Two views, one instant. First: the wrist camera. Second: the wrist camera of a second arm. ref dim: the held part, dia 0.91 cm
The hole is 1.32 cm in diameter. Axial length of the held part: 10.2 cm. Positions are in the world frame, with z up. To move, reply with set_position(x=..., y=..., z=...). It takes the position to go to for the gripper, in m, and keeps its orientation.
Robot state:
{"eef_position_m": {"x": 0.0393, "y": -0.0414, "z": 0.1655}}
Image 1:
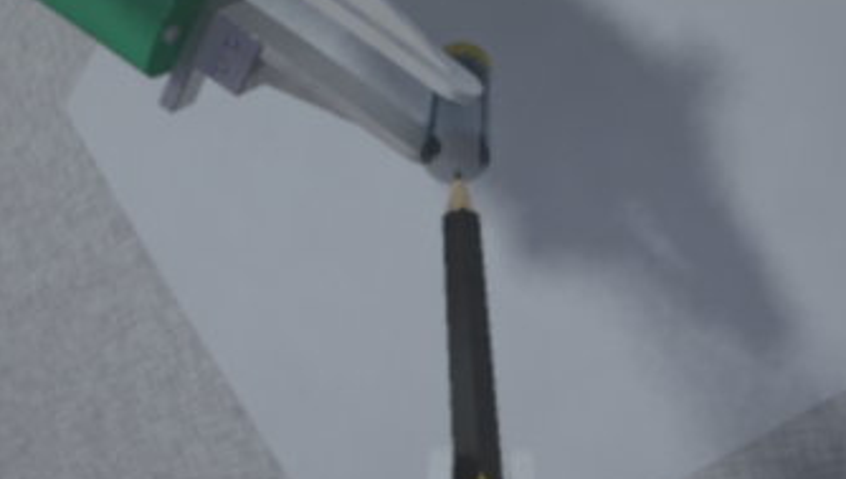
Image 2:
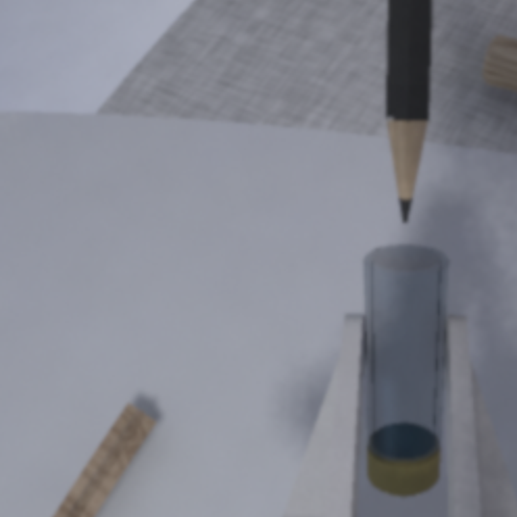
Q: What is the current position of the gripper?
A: {"x": 0.0393, "y": -0.0414, "z": 0.1655}
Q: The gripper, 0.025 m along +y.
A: set_position(x=0.0393, y=-0.0164, z=0.1655)
